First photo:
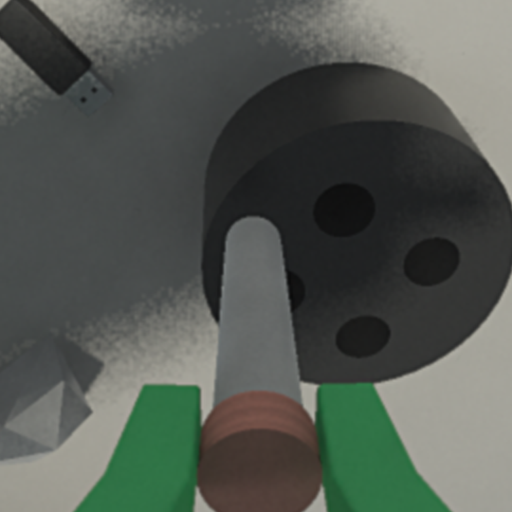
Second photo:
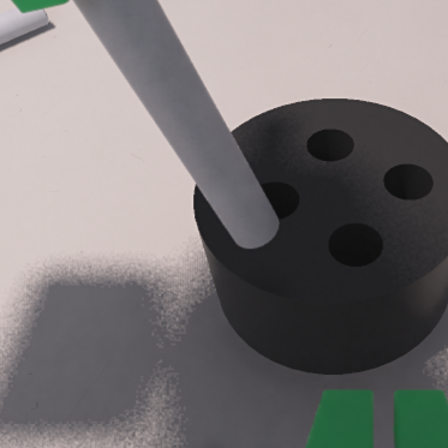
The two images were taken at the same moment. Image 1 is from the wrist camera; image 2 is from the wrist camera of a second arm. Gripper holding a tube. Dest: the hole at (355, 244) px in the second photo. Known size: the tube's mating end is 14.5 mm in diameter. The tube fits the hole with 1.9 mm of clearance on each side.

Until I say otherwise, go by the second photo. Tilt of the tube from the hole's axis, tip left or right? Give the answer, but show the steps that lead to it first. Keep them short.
Tip at (257, 230)
50 mm back along its center line: (182, 107)
If it were straight, that would be at (233, 99)
The difference has a component of 52.3 px left
At about 4.28 px/mm, that's 52.3 / 4.28 = 12.2 mm
Its tail end leans asin(12.2 / 50) = 14° that way, so its tip points right
Final answer: Right
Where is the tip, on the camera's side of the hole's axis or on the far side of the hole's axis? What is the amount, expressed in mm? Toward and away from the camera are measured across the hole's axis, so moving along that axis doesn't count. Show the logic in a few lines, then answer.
The second photo: tip at (257, 230), hole at (355, 244)
The first photo: tip at (253, 241), hole at (276, 292)
Let g be the gap along the axis, d the offset away from the second photo's camera, and s the offset to the right in the second photo
s ≈ -30.6 mm
In the second photo it looks 3.8 mm out along the axis: 0.61 g + 0.79 d + 0.1 s = 3.8
In the first photo it looks -4.5 mm across the axis (right is positive): 1.0 d = -4.5
Solving: g = 17.1 mm, d = -4.5 mm
Final answer: Camera's side, 4.5 mm
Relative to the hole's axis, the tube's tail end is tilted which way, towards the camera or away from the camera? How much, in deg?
0°
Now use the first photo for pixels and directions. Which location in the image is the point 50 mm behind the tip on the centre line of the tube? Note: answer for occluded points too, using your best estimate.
(255, 320)
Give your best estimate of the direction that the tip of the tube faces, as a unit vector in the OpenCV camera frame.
[0.00, -0.23, 0.97]
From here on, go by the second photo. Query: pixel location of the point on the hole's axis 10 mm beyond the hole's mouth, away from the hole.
(356, 225)
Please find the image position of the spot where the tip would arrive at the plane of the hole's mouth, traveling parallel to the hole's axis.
(263, 263)
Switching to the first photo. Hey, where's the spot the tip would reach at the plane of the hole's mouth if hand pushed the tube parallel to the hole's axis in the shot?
(250, 209)
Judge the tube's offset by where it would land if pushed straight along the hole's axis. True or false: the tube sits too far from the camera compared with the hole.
False
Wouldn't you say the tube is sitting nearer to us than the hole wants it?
Yes
